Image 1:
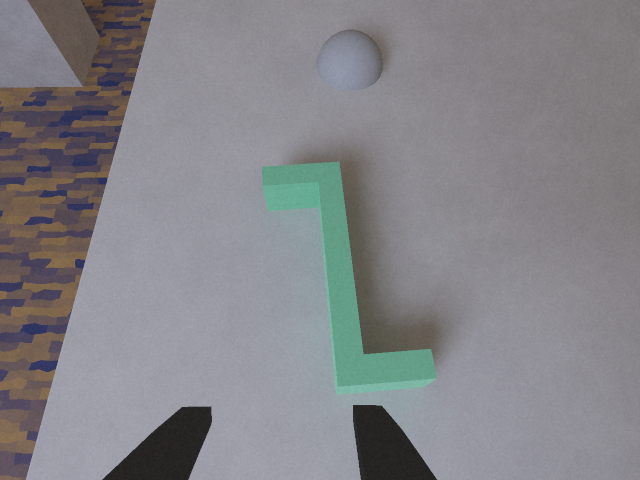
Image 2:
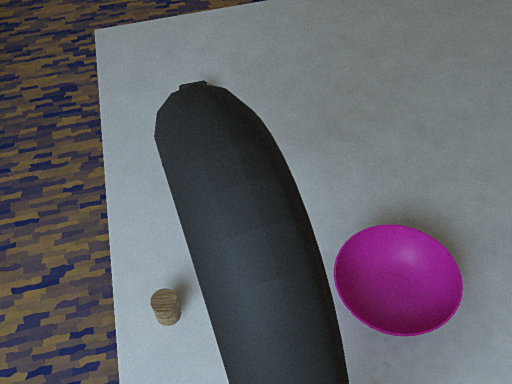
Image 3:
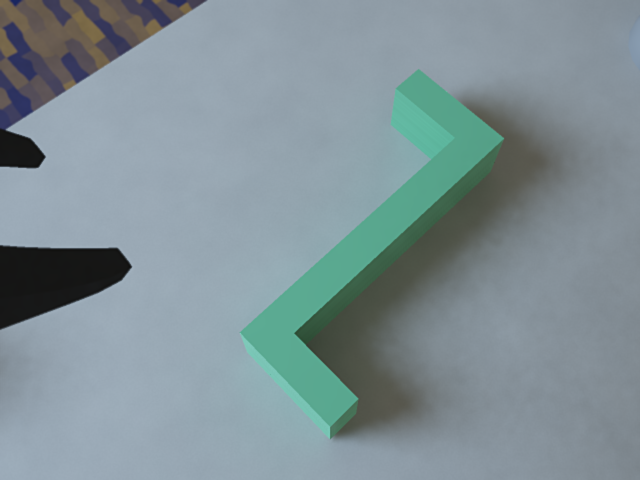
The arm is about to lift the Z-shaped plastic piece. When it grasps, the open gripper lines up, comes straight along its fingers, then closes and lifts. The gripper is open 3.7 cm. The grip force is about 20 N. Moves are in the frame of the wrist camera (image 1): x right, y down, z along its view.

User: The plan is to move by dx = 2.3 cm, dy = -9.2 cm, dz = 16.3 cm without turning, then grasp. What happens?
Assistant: The fingers miss it, and close on air.
